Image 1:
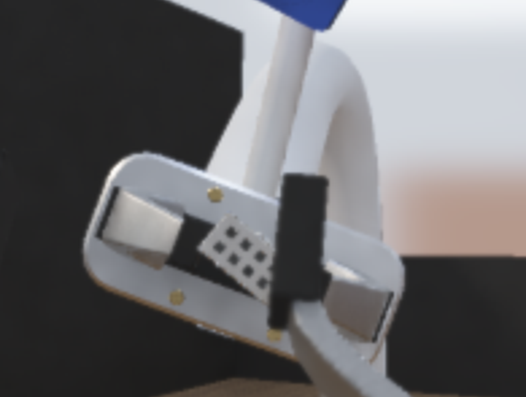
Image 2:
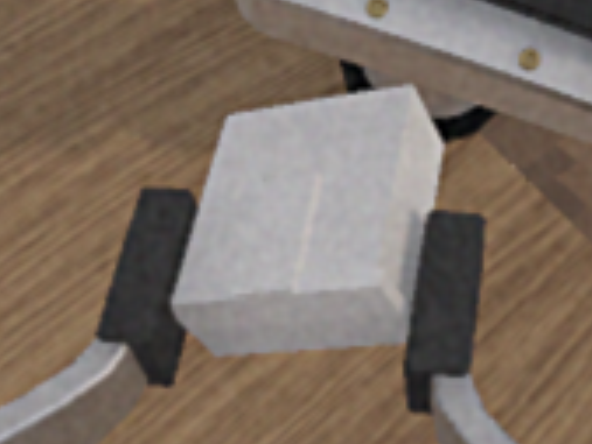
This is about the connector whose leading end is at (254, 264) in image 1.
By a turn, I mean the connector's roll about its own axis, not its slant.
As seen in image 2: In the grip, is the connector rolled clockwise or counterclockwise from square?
Counterclockwise

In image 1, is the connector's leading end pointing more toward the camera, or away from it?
Toward

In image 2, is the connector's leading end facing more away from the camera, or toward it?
Away
